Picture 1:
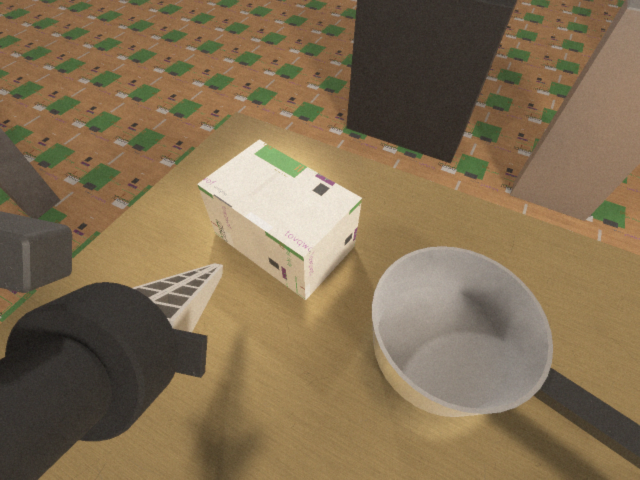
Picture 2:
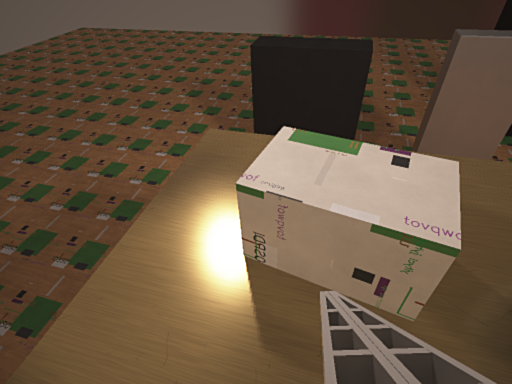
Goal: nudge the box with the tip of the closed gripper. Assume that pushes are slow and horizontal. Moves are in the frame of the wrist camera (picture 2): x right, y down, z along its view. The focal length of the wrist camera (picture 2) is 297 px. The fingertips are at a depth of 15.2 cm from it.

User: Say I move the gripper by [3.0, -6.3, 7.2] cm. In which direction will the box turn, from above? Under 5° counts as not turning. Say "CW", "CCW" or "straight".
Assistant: straight

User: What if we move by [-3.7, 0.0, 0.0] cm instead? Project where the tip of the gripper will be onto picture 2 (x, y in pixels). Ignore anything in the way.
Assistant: [256, 300]

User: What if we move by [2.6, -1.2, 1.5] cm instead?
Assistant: [367, 270]
